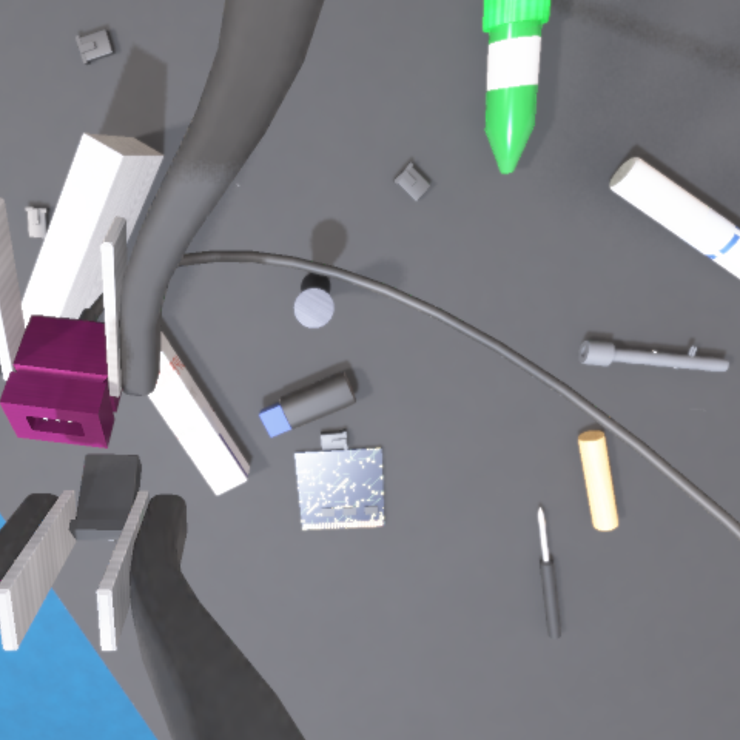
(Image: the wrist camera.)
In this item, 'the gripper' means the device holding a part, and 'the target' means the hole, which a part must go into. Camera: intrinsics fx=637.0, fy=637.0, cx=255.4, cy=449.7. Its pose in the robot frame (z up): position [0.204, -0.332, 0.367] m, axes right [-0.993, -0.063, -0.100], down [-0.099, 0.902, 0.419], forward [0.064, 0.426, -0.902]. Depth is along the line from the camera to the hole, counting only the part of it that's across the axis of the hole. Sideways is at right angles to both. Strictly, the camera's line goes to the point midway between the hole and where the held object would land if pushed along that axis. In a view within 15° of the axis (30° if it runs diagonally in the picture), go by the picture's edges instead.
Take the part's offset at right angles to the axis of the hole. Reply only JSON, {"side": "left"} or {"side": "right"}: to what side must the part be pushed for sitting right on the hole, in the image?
{"side": "left"}

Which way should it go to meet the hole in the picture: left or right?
Left

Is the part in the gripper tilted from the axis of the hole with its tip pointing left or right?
Left

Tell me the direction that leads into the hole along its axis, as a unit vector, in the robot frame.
[0.02, -0.58, -0.81]

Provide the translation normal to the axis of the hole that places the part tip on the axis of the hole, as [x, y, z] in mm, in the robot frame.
[13.2, -0.4, 0.5]

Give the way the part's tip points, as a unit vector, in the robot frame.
[0.11, -0.59, -0.80]
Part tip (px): (114, 459)
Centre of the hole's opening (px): (55, 426)
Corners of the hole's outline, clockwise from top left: (24, 415), (80, 422), (85, 436), (31, 430)
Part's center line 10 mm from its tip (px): (108, 506)
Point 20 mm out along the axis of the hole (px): (28, 516)
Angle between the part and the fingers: 41°
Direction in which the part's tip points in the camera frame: [0.01, -0.88, 0.48]
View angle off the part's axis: 63°
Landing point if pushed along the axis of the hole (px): (120, 433)
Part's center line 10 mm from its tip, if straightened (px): (103, 505)
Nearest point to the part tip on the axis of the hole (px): (48, 452)
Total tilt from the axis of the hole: 6°
